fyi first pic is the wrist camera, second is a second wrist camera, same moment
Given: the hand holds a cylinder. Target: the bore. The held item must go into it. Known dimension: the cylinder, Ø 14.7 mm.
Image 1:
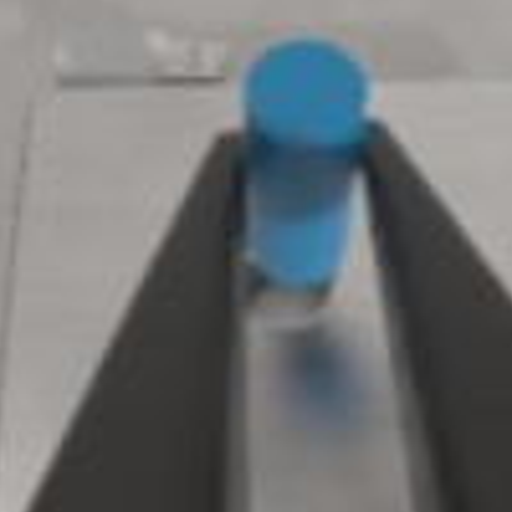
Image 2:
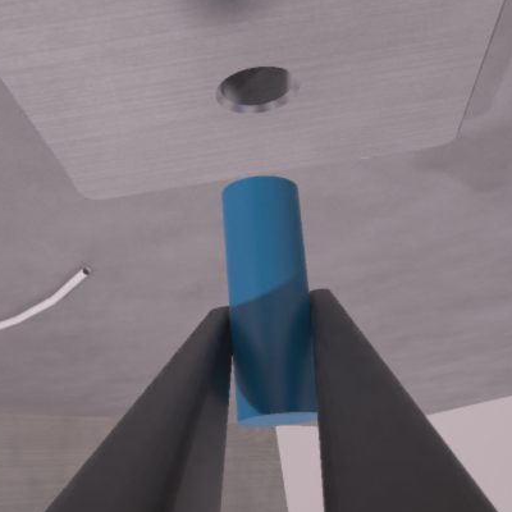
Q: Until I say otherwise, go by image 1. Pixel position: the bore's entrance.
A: (286,282)
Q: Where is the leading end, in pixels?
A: (297,239)
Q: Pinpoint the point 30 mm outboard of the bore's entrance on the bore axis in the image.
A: (275,203)
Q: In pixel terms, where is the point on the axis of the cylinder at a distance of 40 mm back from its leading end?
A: (305,104)
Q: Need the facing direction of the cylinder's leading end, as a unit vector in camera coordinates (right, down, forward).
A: [-0.03, 0.50, 0.86]
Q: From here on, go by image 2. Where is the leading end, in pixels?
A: (259,193)
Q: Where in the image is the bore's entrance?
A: (258,91)
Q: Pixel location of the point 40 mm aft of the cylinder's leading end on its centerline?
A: (278,403)
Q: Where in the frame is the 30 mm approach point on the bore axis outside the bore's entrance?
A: (280,226)
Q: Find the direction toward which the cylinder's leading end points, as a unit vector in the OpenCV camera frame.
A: [-0.09, -0.94, 0.34]
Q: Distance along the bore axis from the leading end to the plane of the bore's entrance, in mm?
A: 23.8 mm
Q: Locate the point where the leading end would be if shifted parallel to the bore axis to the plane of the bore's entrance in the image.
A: (242,85)
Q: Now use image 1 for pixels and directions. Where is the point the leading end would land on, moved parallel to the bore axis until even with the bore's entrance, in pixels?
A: (303,298)
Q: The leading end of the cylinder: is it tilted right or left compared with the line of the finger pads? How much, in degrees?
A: left, 4°
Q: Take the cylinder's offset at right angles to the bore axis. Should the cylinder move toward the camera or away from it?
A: away
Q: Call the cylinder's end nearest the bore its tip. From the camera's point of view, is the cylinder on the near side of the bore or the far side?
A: The near side.
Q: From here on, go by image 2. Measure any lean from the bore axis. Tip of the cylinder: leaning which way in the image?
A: Right
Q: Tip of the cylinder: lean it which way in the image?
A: Left
